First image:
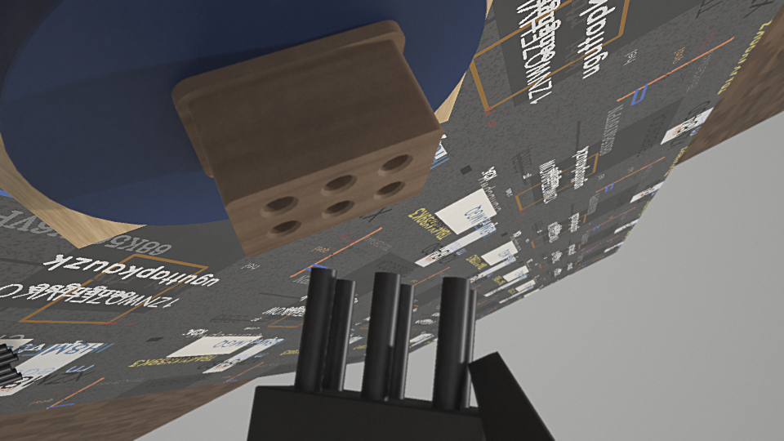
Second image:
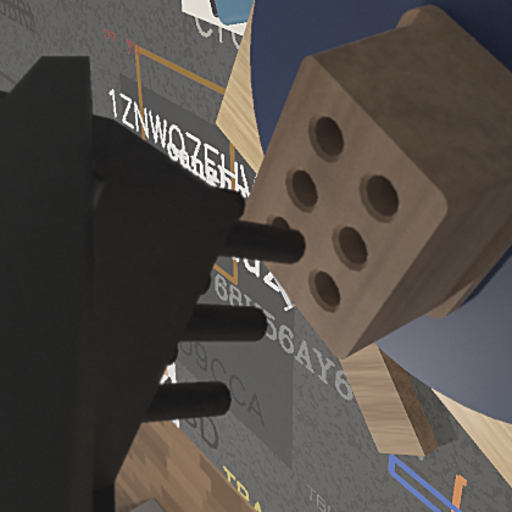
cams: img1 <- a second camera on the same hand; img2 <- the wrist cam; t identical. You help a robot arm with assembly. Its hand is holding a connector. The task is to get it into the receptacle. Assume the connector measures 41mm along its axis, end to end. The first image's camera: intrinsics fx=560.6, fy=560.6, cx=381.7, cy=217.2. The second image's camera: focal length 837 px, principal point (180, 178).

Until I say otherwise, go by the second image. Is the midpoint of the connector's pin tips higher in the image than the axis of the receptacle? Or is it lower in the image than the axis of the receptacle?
Lower

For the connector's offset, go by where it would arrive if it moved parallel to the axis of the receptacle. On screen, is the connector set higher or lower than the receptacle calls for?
lower

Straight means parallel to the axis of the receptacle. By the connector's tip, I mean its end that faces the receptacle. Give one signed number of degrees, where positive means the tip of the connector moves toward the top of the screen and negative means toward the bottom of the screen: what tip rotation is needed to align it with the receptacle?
18.5

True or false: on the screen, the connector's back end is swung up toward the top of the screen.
True

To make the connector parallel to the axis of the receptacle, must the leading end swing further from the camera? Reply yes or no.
No

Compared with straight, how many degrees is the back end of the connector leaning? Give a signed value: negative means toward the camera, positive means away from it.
-24.9°

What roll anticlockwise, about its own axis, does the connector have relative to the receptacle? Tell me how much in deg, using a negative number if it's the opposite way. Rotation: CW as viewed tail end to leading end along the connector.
21.3
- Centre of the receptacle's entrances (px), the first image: (338, 198)
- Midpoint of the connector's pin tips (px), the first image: (396, 280)
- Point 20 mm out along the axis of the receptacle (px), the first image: (378, 287)
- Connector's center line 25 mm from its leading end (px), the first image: (380, 422)
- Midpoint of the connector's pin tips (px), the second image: (225, 301)
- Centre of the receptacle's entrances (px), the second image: (324, 217)
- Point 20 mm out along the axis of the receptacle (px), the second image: (218, 264)
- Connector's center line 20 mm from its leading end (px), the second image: (120, 295)
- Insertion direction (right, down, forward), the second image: [0.83, -0.31, 0.47]
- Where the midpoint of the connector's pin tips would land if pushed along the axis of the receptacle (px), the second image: (335, 249)
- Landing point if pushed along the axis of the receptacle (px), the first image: (352, 184)

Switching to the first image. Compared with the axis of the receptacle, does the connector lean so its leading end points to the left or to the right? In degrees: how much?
Right, 30.6°
